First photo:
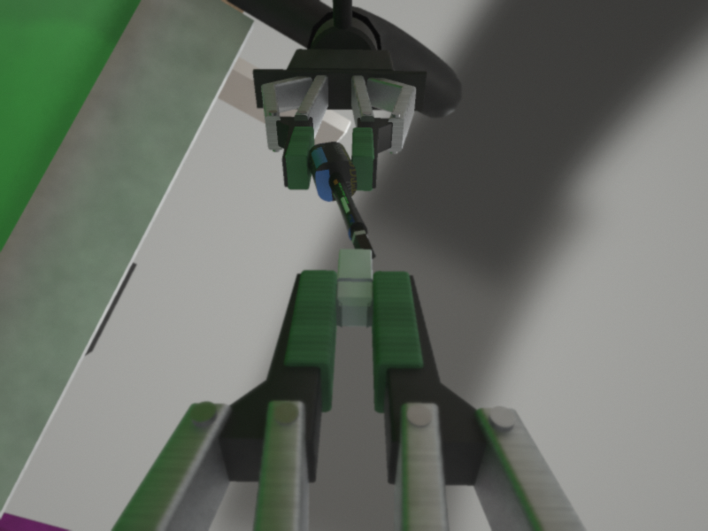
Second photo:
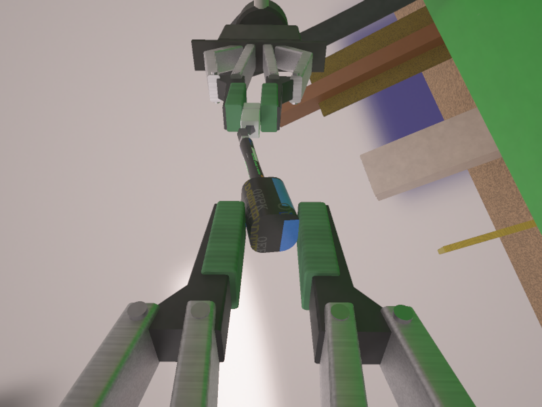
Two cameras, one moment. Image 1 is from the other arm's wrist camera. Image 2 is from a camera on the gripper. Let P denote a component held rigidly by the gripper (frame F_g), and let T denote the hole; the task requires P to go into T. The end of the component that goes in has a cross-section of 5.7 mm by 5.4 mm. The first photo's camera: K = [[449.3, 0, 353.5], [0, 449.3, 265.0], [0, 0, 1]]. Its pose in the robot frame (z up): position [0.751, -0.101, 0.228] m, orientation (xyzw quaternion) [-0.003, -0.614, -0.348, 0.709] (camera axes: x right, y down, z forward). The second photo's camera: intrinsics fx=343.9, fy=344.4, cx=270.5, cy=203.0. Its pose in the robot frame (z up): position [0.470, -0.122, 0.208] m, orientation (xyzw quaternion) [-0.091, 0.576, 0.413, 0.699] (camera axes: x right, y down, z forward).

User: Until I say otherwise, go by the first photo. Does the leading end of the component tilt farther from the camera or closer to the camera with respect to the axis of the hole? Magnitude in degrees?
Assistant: 1° farther
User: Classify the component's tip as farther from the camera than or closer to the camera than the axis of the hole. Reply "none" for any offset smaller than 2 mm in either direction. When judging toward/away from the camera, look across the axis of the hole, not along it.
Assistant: none
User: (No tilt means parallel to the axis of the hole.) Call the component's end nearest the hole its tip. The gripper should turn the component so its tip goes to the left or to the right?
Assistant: So the tip goes to the left.
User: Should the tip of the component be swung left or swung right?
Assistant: It should be swung left.
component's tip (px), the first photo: (367, 255)
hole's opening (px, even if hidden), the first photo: (355, 262)
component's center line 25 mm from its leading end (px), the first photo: (351, 217)
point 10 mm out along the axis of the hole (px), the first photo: (355, 245)
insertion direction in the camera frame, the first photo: [-0.01, 0.56, -0.83]
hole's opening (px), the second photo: (250, 129)
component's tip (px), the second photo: (242, 132)
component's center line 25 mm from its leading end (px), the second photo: (249, 155)
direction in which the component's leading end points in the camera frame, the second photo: [-0.21, -0.60, 0.77]
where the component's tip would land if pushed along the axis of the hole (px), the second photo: (242, 129)
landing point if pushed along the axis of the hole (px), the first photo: (367, 261)
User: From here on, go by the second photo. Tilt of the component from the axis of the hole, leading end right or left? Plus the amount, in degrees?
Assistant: 12° left
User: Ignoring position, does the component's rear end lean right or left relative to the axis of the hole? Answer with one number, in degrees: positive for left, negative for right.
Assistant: -12
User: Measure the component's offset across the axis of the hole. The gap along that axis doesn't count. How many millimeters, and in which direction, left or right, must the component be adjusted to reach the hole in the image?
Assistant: 4 mm, right
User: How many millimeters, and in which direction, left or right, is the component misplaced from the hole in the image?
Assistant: 4 mm, left
